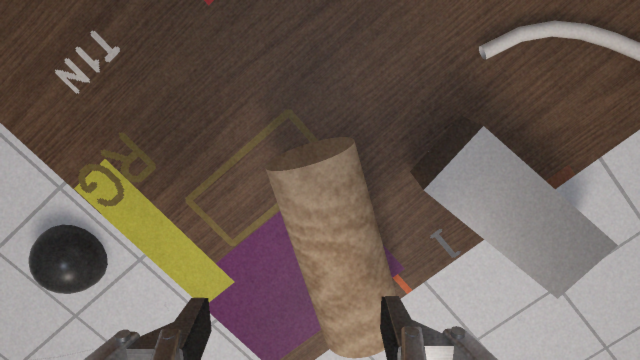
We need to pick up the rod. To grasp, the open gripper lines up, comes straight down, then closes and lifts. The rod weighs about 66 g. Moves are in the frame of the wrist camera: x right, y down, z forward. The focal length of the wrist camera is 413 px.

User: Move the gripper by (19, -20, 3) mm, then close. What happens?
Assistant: The fingers miss it, and close on air.

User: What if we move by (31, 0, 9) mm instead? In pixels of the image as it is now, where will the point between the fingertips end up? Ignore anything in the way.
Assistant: (371, 306)

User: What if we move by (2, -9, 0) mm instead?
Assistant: (299, 291)

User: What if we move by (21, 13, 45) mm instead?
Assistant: (341, 310)

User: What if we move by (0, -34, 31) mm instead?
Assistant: (299, 220)

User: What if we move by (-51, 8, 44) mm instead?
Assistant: (198, 300)

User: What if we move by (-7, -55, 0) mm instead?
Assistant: (278, 172)

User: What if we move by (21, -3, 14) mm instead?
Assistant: (346, 295)
